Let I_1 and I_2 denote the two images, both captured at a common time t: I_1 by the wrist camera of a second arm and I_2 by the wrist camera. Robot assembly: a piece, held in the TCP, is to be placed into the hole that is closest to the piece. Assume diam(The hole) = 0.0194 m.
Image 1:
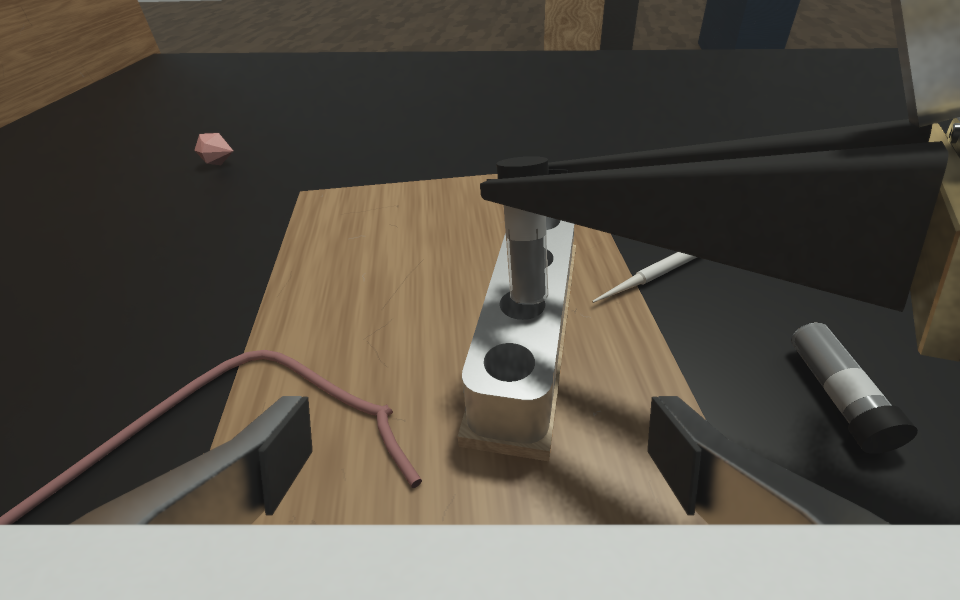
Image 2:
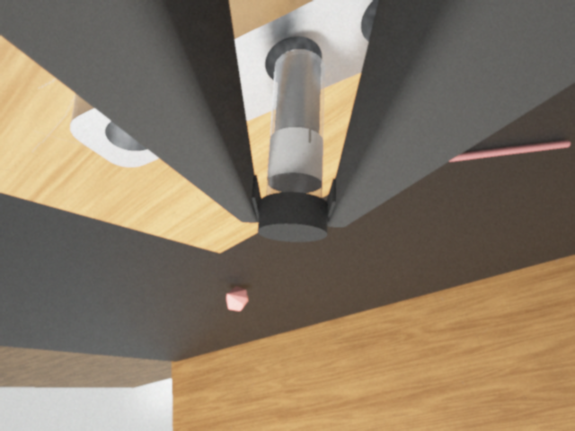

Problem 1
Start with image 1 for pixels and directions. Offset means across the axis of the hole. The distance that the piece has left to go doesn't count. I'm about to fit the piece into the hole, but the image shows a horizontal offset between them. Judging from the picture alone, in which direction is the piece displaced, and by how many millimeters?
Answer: Right, 3 mm.

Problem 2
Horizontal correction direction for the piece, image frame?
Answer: left

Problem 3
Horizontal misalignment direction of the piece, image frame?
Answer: right

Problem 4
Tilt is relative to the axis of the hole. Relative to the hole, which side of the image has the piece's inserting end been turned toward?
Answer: Right

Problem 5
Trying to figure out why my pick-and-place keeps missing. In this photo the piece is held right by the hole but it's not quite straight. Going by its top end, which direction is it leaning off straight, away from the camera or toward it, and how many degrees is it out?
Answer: Away from the camera, 16°

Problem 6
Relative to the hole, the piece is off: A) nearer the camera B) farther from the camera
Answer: A
